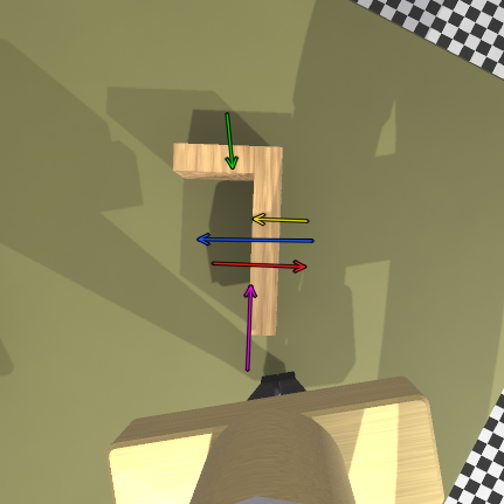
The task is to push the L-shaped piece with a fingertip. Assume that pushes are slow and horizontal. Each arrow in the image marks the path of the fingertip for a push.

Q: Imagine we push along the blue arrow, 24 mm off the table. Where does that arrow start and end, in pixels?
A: From (312, 240) to (198, 239)

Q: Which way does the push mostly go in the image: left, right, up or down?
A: left

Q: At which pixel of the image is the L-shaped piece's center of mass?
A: (251, 217)

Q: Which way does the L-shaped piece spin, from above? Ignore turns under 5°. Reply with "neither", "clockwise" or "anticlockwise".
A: clockwise
